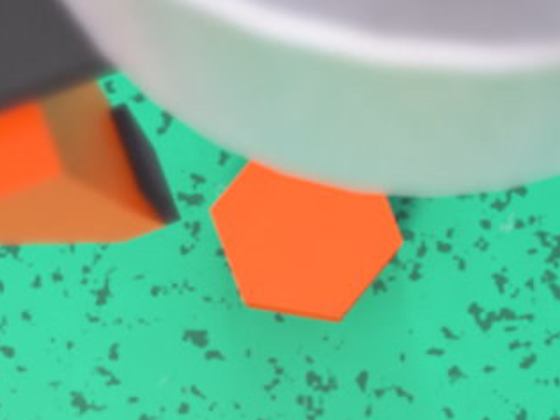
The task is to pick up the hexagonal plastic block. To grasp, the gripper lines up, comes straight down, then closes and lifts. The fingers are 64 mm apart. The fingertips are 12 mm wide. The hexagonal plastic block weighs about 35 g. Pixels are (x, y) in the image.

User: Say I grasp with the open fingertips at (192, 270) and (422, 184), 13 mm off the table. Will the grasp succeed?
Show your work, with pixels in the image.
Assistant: Way in: clear.
The fingers overlap it by 11 mm from their tips.
Width at the pads: 42 mm
Once gripped, the pads press on it head-on.
Weight: about 35 g
Center of mass: (306, 231), 1 mm horizontally from the middle of where it's gripped
The pads can hold that.
Answer: Yes.
